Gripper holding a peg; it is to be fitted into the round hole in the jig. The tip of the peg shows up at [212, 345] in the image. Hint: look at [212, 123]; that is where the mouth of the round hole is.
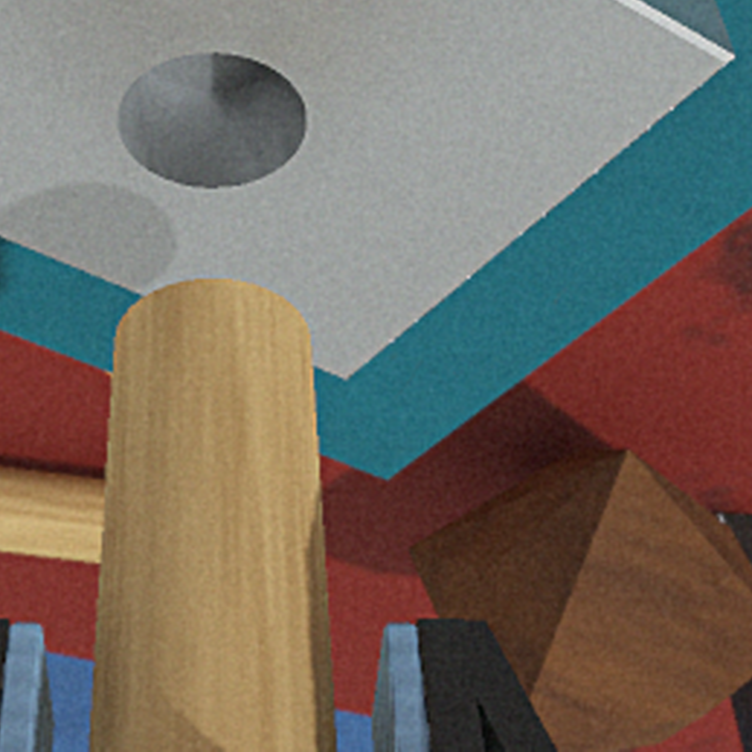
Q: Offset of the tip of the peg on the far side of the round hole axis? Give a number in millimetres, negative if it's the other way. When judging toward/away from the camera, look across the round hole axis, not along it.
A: 7.5

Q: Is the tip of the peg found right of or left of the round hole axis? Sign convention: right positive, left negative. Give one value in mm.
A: 0.2

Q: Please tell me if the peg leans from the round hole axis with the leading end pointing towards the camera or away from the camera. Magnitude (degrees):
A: 3 deg away

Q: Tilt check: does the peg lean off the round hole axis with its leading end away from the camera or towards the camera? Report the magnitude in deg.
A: 3 deg away
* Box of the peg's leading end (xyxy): [115, 278, 310, 406]
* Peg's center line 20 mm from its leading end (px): [212, 575]
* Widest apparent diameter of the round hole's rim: 189 px
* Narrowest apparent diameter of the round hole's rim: 134 px
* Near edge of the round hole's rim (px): [212, 52]
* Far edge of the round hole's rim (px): [211, 188]
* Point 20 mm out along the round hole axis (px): [210, 315]
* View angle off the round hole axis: 45 deg
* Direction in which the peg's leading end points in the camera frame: [0.00, -0.63, 0.77]
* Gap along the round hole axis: 17.0 mm
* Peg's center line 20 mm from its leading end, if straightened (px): [211, 583]
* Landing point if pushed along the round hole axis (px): [213, 185]
